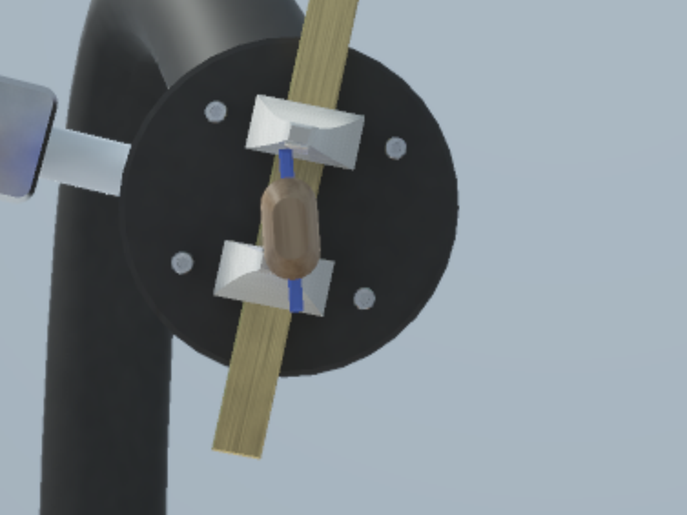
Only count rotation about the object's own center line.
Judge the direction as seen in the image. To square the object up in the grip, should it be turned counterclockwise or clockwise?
clockwise
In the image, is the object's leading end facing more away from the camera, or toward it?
toward
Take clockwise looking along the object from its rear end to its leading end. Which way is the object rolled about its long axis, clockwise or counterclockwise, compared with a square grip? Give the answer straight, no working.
clockwise
